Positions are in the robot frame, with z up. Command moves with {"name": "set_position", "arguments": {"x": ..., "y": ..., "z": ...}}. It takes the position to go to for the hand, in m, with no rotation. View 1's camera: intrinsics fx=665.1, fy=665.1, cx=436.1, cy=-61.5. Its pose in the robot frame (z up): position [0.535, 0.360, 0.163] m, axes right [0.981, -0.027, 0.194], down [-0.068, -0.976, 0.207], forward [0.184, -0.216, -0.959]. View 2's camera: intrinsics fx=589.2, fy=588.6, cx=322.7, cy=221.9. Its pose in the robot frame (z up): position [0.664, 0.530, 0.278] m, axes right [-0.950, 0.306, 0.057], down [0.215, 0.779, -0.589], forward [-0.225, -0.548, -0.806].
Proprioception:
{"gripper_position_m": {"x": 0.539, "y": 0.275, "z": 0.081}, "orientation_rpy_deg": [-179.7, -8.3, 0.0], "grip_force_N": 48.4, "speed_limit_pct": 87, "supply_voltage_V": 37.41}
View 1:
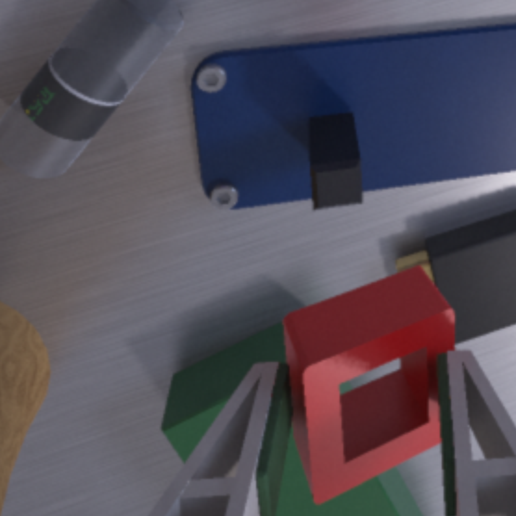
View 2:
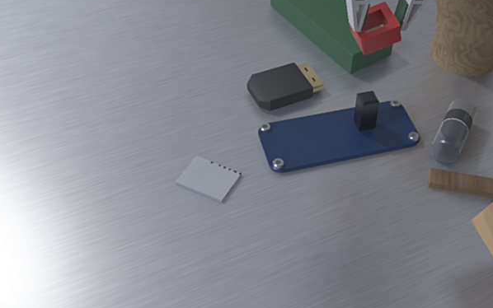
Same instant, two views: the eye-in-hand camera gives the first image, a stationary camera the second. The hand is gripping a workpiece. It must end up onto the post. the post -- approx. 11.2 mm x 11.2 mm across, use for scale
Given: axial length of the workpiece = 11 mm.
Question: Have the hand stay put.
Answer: {"name": "set_position", "arguments": {"x": 0.539, "y": 0.275, "z": 0.081}}
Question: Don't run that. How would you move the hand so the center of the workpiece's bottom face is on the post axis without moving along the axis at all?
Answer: {"name": "set_position", "arguments": {"x": 0.538, "y": 0.275, "z": 0.081}}
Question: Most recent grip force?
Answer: 48.4 N
